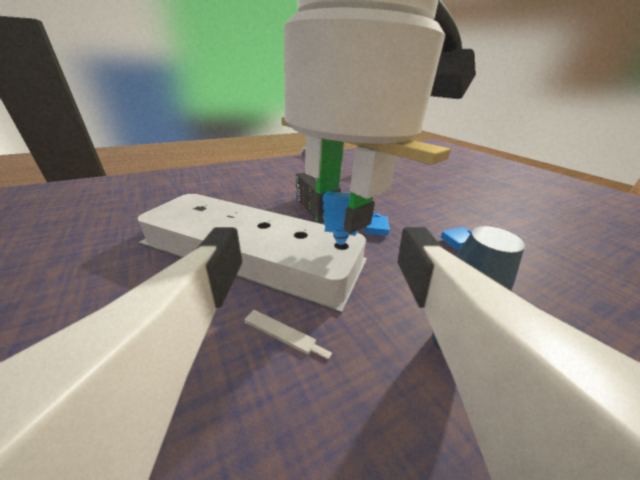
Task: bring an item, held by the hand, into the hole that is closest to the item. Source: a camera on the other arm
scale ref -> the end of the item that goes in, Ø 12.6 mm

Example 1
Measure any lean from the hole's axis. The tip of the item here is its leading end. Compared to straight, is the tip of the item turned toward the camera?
Yes
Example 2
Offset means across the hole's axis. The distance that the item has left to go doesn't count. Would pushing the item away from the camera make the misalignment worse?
No
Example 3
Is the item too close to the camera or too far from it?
Too close
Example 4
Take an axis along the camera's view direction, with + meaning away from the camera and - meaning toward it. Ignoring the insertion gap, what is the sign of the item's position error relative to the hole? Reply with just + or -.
-
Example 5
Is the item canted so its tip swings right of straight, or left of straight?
Right
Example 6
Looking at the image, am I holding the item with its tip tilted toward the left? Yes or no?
No
